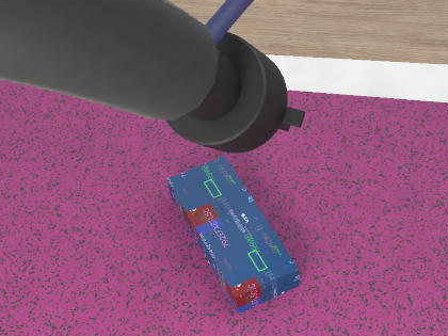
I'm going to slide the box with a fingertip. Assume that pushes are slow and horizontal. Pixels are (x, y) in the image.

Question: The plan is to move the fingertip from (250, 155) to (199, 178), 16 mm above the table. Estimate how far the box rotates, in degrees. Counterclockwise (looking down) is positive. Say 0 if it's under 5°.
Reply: 25
